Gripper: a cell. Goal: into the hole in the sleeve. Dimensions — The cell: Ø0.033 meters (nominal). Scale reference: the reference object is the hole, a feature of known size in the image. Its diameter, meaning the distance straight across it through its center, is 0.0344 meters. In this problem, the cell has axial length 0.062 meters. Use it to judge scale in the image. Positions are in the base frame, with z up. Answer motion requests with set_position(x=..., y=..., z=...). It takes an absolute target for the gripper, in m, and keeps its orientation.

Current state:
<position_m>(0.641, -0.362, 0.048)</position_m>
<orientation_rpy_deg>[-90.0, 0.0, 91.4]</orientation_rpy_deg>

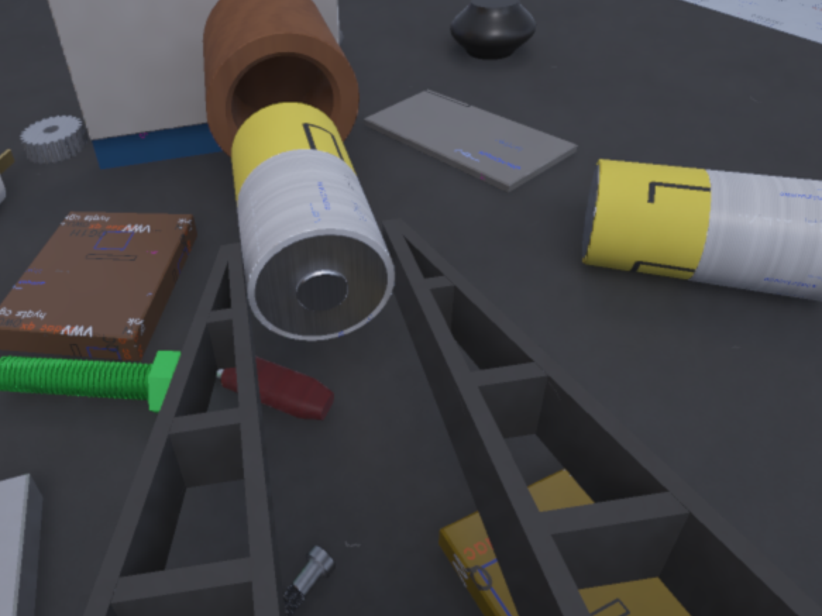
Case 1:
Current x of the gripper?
0.641
